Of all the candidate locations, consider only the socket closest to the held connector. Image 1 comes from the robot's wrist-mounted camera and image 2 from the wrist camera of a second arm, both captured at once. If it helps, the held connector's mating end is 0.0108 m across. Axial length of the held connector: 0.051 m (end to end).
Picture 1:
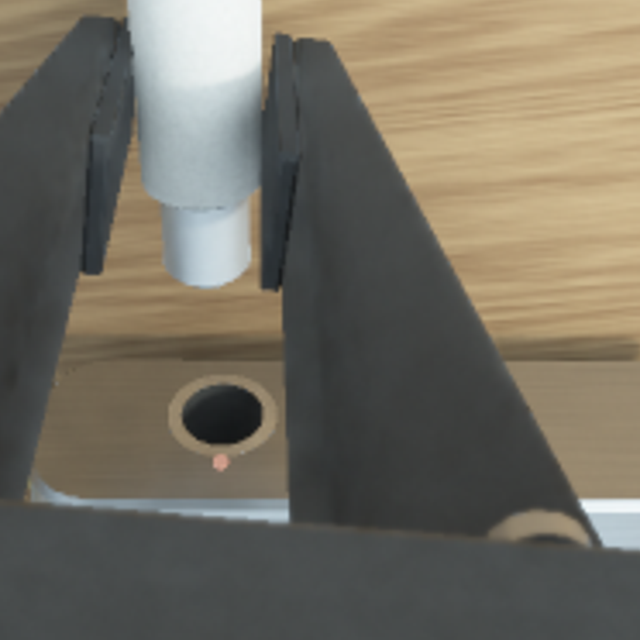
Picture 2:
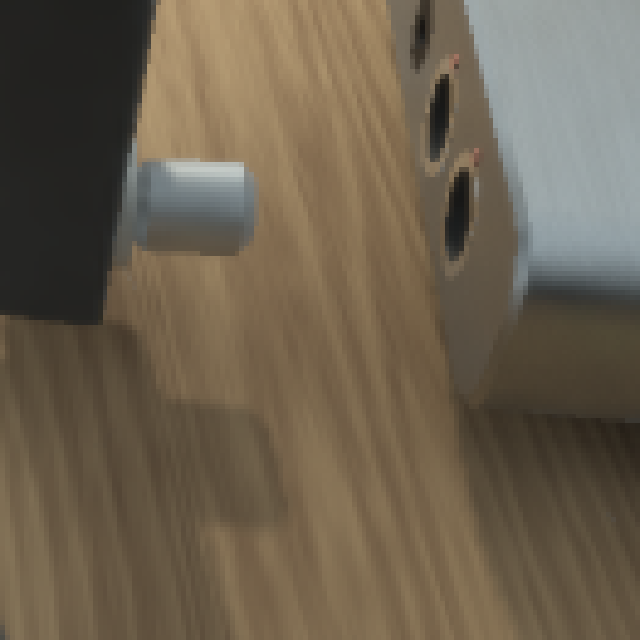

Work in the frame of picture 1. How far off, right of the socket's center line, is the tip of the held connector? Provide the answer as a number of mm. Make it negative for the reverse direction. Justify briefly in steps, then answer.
Tip at [208, 269], socket at [222, 414]
Gap along the axis ≈ 23.7 mm
Pushed straight in, it lands at [210, 409]
Its miss has a component of 12.1 px left
Scale that way ≈ 7.4 px/mm
Offset = 12.1 / 7.4 = 1.6 mm
Final answer: -1.6

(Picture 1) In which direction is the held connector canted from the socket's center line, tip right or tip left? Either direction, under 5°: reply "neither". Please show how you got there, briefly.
Tip at [208, 269]
30 mm back along its center line: [197, 55]
If it were straight, that would be at [204, 59]
The difference has a component of 7.3 px left
At about 8.78 px/mm, that's 7.3 / 8.78 = 0.8 mm
Its rear end leans asin(0.8 / 30) = 2° that way, so its tip points right
Final answer: neither

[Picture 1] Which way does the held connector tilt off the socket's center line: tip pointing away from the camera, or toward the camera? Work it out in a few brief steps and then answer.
If it were straight, the held connector would be seen about 52° from end-on
It's seen about 54° from end-on
Its rear end leans 54 - 52 = 2° away from the camera, so its tip points toward the camera
Final answer: toward
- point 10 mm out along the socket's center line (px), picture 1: [222, 357]
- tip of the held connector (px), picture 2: [251, 210]
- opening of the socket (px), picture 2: [458, 214]
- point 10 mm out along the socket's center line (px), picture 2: [371, 206]
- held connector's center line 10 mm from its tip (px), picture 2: [165, 206]
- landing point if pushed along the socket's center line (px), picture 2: [458, 230]
